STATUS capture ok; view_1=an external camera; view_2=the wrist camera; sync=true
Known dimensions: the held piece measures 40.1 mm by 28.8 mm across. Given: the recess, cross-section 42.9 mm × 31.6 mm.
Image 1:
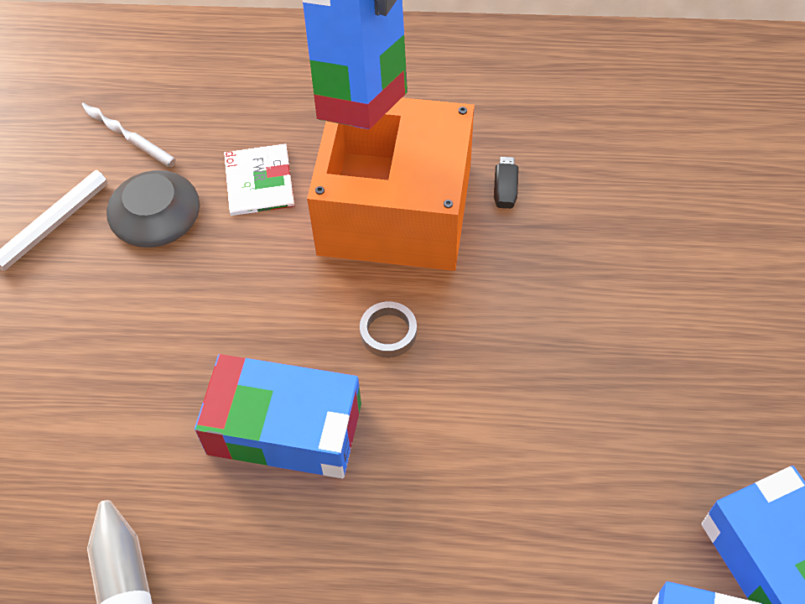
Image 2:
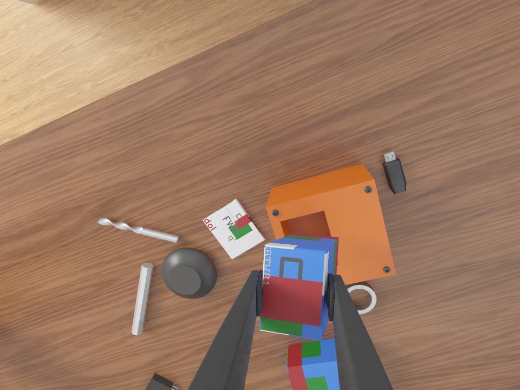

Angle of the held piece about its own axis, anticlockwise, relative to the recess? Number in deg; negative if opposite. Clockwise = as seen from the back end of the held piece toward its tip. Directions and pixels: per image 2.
-17
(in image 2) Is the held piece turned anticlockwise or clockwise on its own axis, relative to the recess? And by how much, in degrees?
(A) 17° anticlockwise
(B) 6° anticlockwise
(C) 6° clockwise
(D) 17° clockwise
D
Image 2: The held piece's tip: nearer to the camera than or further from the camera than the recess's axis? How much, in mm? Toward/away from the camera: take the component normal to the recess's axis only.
further, 2 mm
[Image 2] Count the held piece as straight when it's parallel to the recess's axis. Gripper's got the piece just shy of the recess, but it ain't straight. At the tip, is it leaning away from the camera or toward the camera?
Away
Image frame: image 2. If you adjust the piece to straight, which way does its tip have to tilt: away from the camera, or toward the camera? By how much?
Toward the camera, 19 degrees
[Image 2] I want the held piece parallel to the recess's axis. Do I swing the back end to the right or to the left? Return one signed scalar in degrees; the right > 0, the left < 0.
9
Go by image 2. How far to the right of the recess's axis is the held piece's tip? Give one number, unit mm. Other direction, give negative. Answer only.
2
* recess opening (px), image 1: x=364, y=144
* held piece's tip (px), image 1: x=363, y=106
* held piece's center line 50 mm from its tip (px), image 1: x=354, y=7
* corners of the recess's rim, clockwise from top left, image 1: x=341, y=109, x=401, y=115, x=388, y=180, x=326, y=173
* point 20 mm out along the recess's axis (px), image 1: x=362, y=117
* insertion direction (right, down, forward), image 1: [0.02, 0.52, 0.85]
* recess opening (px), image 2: x=309, y=243
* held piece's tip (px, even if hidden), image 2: x=313, y=266
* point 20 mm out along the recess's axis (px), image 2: x=310, y=256
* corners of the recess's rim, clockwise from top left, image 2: x=279, y=221, x=324, y=210, x=338, y=265, x=296, y=274
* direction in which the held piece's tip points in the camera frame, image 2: [0.28, 0.02, 0.96]
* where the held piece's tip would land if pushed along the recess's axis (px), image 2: x=312, y=246
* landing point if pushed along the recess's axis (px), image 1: x=366, y=148
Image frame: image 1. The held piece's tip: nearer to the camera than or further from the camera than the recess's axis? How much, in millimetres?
nearer, 3 mm
